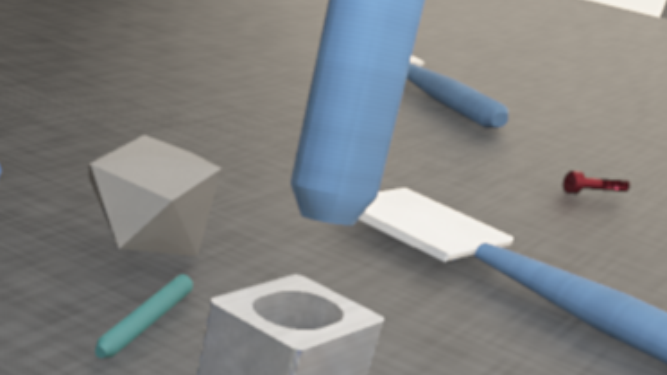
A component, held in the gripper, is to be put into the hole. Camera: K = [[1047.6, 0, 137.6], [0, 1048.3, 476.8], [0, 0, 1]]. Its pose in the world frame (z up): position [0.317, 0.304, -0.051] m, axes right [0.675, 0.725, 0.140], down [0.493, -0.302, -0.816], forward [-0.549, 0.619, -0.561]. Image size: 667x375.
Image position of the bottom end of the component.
(327, 220)

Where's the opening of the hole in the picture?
(298, 309)

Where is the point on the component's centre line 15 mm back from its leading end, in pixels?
(353, 103)

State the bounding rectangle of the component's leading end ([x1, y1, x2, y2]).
[301, 215, 353, 225]

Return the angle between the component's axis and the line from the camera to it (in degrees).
85

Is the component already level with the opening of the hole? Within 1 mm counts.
No

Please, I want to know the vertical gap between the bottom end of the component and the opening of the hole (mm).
14.6

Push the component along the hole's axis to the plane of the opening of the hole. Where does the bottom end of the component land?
(302, 317)

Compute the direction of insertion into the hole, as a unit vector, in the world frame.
[0.00, 0.00, -1.00]

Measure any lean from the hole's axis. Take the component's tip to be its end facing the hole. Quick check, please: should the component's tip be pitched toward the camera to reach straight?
No

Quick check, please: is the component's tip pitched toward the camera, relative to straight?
Yes

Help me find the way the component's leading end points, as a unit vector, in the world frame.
[0.15, -0.18, -0.97]

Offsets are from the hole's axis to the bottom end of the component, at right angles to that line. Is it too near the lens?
Yes

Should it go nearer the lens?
No

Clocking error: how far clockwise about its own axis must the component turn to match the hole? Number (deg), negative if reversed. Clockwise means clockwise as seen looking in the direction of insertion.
-14

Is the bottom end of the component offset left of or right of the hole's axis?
Right

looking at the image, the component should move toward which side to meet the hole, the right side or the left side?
the left side

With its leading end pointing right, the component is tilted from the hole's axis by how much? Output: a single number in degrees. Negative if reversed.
1

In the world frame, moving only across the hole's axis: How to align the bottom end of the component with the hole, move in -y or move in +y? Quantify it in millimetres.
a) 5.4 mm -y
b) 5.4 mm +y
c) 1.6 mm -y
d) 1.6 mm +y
d
